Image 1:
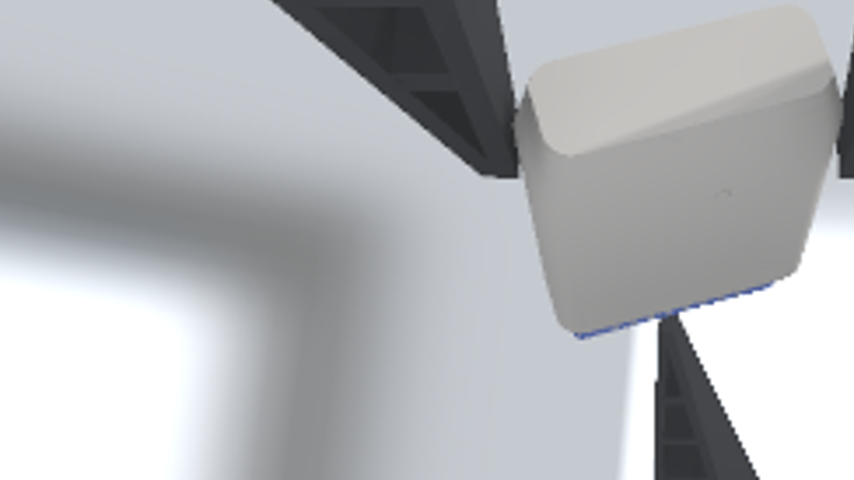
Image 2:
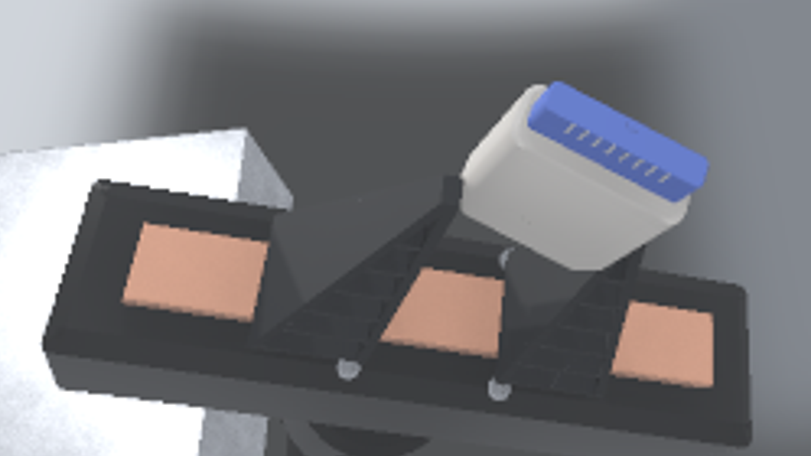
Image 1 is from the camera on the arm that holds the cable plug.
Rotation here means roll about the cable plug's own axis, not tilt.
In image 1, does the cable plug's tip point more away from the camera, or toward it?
away
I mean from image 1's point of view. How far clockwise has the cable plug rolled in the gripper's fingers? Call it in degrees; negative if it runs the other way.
-17
